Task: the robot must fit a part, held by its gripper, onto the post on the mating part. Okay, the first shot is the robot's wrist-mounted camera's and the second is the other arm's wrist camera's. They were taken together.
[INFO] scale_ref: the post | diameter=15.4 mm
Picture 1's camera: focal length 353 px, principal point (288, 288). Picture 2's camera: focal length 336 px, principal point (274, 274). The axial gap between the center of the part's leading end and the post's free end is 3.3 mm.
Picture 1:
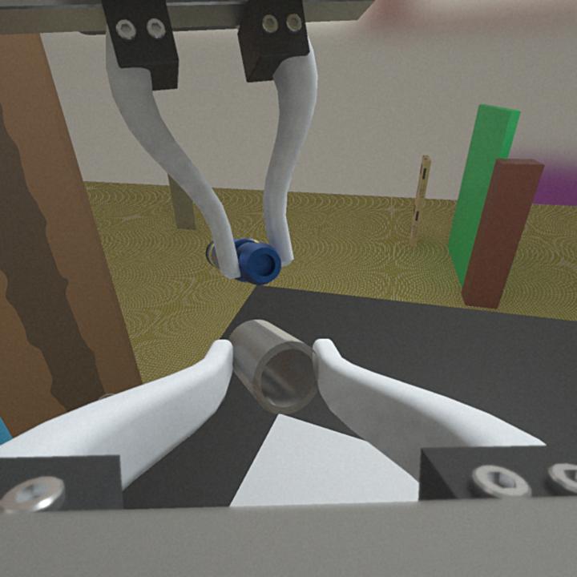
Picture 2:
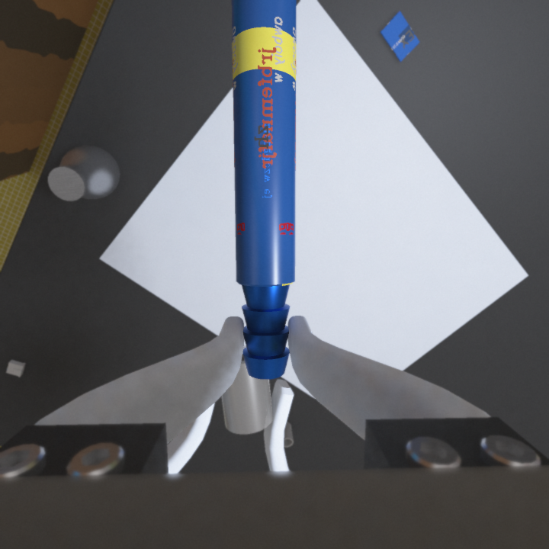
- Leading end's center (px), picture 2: (241, 353)
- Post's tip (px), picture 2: (266, 371)

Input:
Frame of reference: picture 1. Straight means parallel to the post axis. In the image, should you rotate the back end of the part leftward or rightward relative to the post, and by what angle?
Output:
Leftward, 6°
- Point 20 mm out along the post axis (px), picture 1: (281, 269)
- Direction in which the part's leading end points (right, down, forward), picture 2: [-0.11, -0.99, -0.14]
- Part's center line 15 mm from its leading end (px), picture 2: (245, 388)
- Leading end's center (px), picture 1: (254, 348)

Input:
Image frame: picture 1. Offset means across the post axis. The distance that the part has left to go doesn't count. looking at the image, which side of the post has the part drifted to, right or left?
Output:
left

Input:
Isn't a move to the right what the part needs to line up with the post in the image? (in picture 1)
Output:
Yes
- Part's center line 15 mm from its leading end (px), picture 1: (270, 362)
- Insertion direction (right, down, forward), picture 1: [-0.31, -0.13, 0.94]
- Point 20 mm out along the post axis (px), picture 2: (266, 429)
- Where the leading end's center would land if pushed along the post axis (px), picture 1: (252, 345)

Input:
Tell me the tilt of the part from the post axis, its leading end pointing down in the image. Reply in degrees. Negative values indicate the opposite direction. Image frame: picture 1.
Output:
0
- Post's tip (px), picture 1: (264, 265)
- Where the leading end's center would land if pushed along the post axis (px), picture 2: (240, 345)

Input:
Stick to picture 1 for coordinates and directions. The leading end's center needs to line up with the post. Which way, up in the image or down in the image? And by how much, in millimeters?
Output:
28 mm up

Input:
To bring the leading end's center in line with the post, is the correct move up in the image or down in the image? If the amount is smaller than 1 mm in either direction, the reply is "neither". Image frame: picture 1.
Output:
Up
